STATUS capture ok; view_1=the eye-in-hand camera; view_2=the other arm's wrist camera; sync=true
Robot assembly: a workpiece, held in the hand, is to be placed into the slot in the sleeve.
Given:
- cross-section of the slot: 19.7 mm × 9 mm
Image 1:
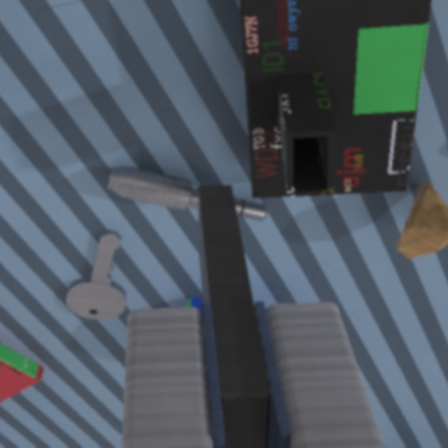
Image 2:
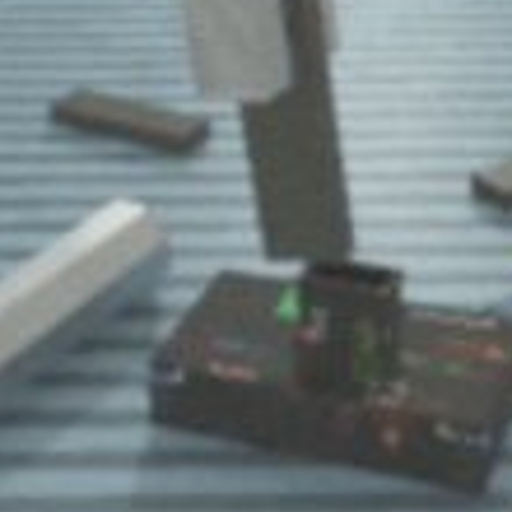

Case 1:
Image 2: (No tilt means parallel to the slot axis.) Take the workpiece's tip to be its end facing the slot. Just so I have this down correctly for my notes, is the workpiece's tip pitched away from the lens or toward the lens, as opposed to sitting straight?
Toward
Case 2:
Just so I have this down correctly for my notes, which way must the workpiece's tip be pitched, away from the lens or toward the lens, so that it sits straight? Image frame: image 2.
Away
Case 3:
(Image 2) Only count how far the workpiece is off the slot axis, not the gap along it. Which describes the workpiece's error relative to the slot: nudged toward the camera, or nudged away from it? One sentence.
It's nudged toward the camera.
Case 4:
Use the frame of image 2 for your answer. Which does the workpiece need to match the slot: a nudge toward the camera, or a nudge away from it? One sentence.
It needs a nudge away from the camera.
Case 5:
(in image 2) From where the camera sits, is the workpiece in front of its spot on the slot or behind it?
in front
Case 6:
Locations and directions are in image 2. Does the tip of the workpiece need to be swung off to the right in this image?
No.
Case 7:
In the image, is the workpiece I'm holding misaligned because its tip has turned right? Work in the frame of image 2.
Yes
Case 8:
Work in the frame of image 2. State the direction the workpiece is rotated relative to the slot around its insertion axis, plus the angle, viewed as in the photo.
clockwise, 5°
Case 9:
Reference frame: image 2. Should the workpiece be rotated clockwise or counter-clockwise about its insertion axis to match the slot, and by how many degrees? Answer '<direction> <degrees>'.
counter-clockwise 5
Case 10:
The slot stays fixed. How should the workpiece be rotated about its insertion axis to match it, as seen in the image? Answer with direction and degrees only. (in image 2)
counterclockwise 5 degrees
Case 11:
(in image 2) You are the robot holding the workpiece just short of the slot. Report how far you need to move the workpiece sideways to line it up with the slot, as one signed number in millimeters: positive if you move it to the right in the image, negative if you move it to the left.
+9.0 mm
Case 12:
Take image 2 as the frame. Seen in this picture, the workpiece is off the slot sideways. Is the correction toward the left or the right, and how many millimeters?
Toward the right, 9.0 mm
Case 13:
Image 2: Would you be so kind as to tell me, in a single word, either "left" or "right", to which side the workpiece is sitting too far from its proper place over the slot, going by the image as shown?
left
